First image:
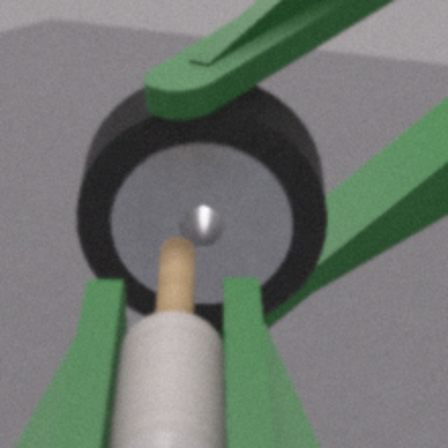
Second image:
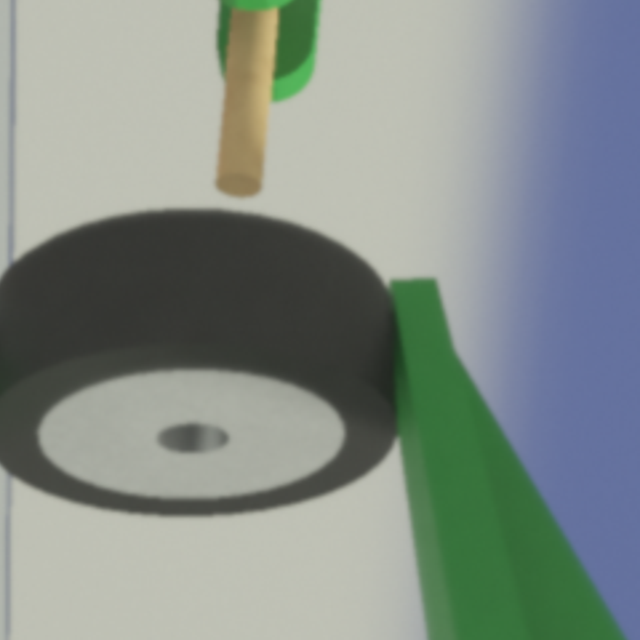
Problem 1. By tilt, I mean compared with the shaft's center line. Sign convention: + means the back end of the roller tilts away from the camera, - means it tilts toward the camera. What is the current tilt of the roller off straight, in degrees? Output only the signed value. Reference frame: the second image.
-2

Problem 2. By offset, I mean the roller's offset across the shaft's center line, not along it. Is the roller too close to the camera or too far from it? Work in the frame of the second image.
Too close

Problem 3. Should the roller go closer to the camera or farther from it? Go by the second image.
Farther

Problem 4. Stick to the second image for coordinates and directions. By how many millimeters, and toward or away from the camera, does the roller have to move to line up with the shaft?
2.4 mm away from the camera.

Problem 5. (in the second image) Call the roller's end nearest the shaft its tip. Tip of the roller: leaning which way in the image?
Left

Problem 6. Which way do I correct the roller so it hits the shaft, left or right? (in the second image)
right

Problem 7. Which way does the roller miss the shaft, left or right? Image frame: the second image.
left
